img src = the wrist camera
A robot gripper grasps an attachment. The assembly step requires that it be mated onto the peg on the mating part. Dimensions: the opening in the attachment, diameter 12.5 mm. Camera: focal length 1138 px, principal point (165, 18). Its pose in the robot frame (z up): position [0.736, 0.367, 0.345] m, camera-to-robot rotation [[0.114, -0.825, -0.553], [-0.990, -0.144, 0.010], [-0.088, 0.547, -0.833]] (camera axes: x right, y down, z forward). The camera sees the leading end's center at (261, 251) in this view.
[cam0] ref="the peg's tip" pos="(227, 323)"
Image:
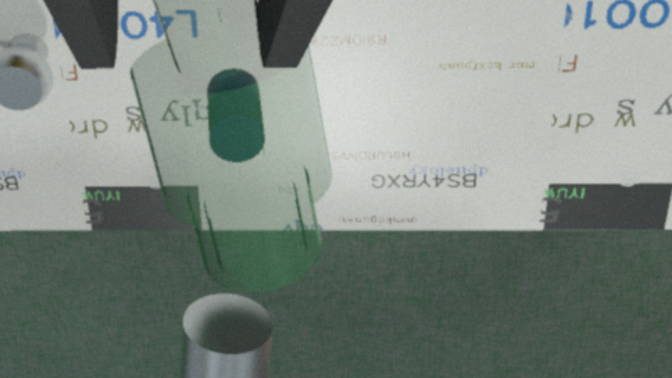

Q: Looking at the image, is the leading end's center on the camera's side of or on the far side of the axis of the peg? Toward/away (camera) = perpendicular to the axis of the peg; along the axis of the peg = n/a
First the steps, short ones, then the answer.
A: Leading end at (261, 251), peg at (227, 323)
Gap along the axis ≈ 7.8 mm
Pushed straight on, it lands at (258, 296)
Its miss has a component of 29.5 px away from the camera
Scale that way ≈ 4.81 px/mm
Offset = 29.5 / 4.81 = 6.1 mm
So: Far side
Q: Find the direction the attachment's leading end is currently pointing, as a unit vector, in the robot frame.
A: [-0.94, -0.33, 0.06]
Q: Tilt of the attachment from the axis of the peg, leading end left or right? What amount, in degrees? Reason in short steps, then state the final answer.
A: Leading end at (261, 251)
30 mm back along its center line: (220, 66)
If it were straight, that would be at (278, 56)
The difference has a component of 56.7 px left
At about 8.04 px/mm, that's 56.7 / 8.04 = 7.1 mm
Its rear end leans asin(7.1 / 30) = 14° that way, so its leading end points right
So: 14° right
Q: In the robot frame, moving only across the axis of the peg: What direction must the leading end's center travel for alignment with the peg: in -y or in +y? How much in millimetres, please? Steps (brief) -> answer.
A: Move right ≈ -3.8 mm, along [0.10, -0.99, 0.03]
Move away from the camera ≈ -6.1 mm, along [-0.13, -0.04, -0.99]
y: -3.8 × -0.99 + -6.1 × -0.04 = 4.0 mm
So: 4.0 mm +y
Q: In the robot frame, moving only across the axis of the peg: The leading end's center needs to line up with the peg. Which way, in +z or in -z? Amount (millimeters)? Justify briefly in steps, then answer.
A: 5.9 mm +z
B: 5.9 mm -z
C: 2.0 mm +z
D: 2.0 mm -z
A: Move right ≈ -3.8 mm, along [0.10, -0.99, 0.03]
Move away from the camera ≈ -6.1 mm, along [-0.13, -0.04, -0.99]
z: -3.8 × 0.03 + -6.1 × -0.99 = 5.9 mm
So: A
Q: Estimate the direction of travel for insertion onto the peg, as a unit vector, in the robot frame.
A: [-0.99, -0.09, 0.13]
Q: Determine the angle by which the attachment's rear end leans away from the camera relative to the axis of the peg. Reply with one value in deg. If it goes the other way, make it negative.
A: -4
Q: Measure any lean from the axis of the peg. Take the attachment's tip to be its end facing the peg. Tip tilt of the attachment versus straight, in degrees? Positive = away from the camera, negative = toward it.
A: +4°
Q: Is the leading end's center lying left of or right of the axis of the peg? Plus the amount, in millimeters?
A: 3.8 mm right
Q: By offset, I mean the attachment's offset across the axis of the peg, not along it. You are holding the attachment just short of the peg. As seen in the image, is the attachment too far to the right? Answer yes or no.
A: Yes
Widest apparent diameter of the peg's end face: 90 px
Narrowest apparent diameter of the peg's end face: 60 px
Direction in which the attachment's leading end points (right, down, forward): [0.21, 0.86, 0.47]
